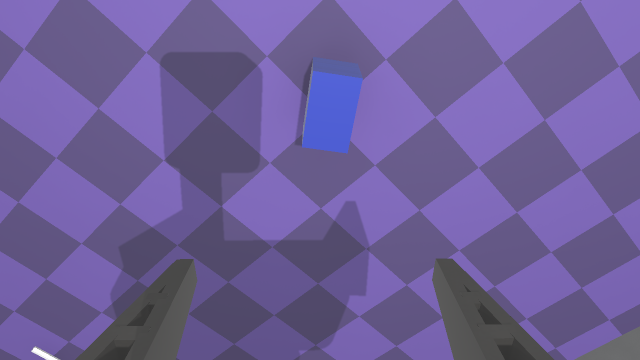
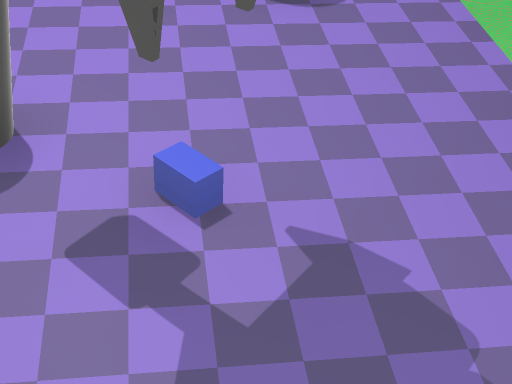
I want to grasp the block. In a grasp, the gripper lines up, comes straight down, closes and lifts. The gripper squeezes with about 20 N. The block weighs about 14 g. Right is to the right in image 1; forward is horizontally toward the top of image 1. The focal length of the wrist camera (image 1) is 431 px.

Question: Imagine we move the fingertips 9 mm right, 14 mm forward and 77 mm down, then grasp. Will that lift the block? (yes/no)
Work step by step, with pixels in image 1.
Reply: Open fingertips: [260, 116] and [415, 116]
Their height above the table: 28 mm
Way in: clear.
Between the pads: nothing. They close 4 mm short of it.
Answer: no

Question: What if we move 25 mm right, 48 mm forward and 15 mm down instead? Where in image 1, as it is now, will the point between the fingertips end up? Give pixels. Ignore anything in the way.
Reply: [417, 71]

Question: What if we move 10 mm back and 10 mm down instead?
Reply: [315, 272]
